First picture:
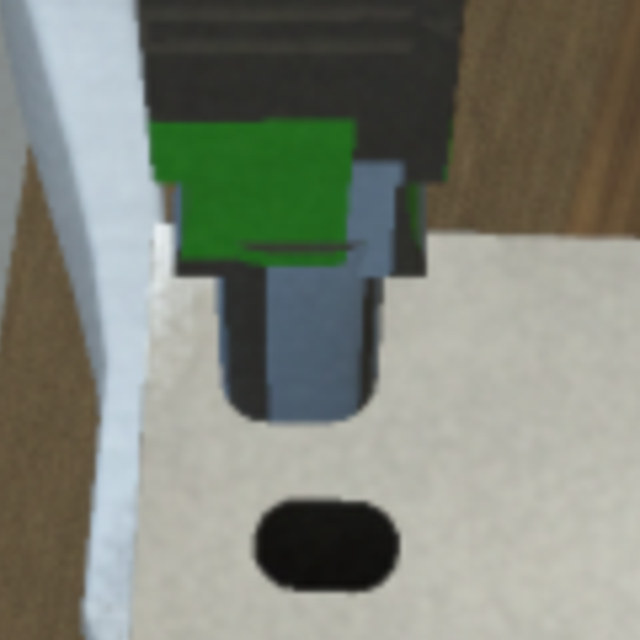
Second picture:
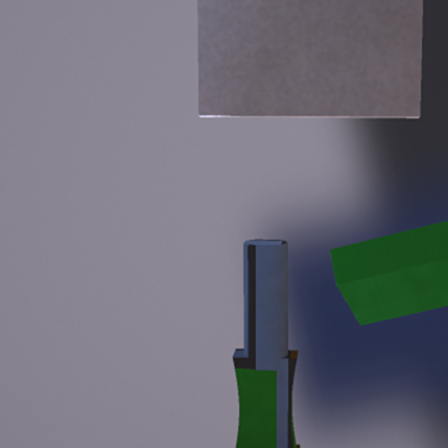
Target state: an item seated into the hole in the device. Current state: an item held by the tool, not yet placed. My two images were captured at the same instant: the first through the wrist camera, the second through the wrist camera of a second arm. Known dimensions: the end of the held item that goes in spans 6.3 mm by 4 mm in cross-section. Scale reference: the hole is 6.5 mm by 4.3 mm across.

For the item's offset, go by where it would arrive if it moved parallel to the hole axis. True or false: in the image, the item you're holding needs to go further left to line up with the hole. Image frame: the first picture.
False
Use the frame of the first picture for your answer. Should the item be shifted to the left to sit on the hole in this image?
No
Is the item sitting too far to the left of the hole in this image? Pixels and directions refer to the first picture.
Yes
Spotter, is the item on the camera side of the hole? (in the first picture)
No
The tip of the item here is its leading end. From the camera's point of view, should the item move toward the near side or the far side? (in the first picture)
Toward the near side.
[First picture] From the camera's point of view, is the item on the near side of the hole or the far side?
The far side.
